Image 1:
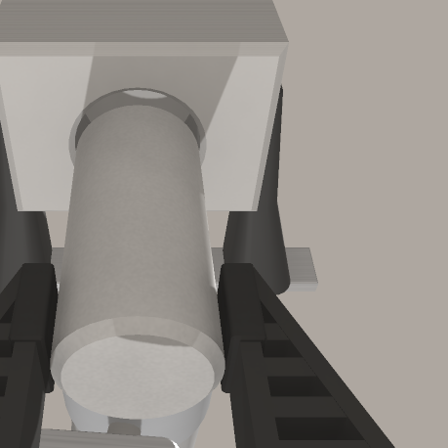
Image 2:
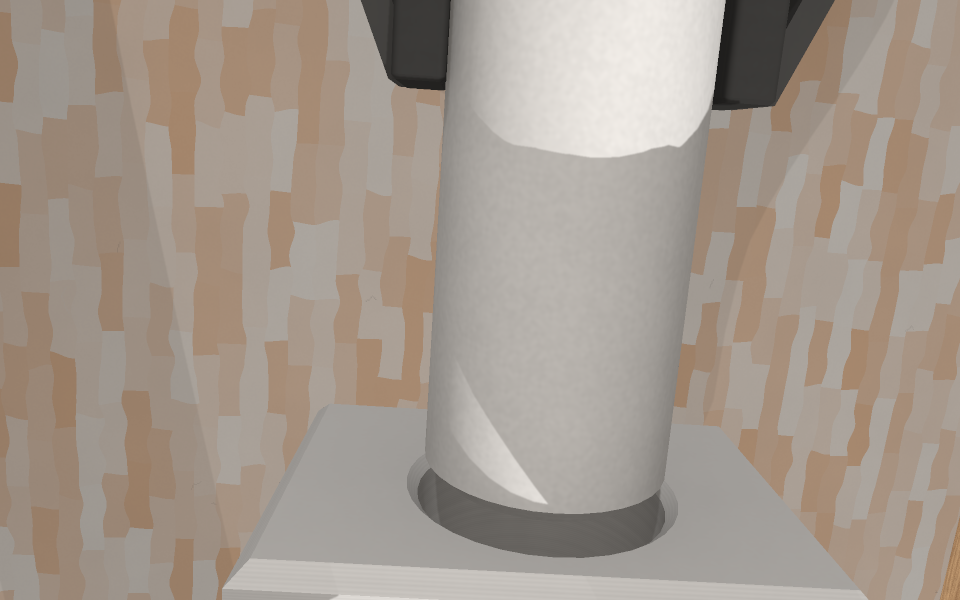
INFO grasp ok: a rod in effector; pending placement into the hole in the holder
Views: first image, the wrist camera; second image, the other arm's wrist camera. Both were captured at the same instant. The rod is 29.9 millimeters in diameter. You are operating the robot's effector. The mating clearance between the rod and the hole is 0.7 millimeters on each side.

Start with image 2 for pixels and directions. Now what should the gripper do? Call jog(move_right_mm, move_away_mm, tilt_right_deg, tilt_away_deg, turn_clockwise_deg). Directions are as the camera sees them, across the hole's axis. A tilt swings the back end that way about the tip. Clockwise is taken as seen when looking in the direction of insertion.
jog(0.0, 0.0, 0, 0, 0)
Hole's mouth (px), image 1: [137, 149]
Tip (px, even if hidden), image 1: [137, 154]
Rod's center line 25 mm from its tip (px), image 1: [137, 223]
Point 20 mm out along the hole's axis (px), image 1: [137, 202]
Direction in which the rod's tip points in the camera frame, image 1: [0.00, -0.71, 0.71]
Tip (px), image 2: [542, 470]
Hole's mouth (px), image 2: [540, 484]
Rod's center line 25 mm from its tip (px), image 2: [560, 276]
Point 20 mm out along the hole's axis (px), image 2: [554, 332]
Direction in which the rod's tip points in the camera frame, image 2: [-0.07, 0.98, 0.21]
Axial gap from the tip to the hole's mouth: 1.9 mm
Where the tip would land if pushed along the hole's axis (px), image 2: [540, 484]
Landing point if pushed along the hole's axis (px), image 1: [137, 149]
